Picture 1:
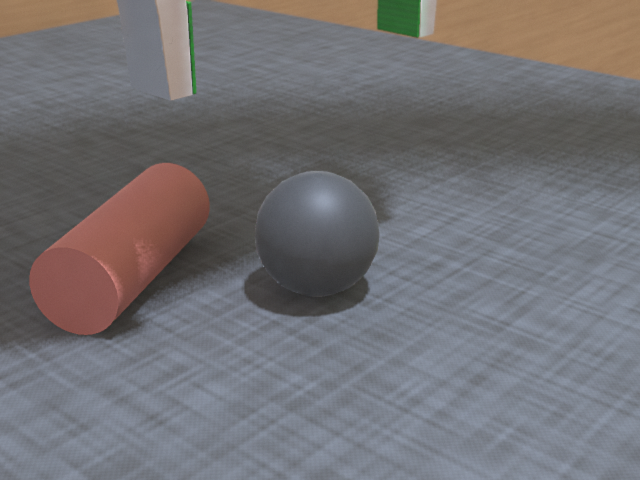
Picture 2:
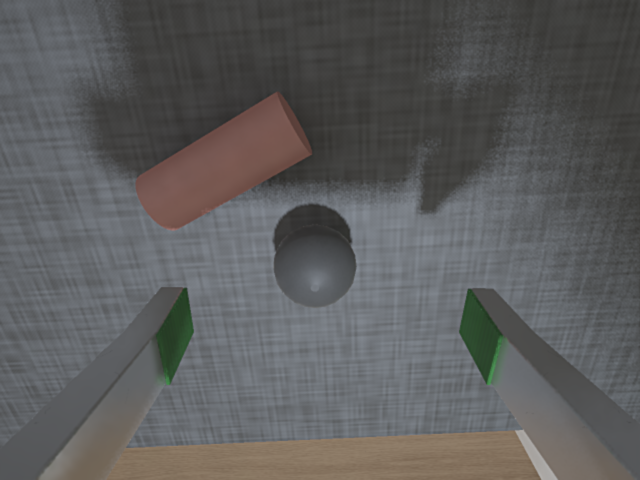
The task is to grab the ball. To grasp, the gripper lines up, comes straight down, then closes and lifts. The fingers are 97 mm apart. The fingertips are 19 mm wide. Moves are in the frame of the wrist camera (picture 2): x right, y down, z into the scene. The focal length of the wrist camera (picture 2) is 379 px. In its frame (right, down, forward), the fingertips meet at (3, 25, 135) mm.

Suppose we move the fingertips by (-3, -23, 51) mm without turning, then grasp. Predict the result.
It's held firmly, and lifts cleanly.

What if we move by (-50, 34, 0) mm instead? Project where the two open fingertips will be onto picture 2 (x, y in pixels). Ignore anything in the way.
(50, 406) and (323, 406)

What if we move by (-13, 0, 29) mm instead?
(182, 297) and (407, 298)
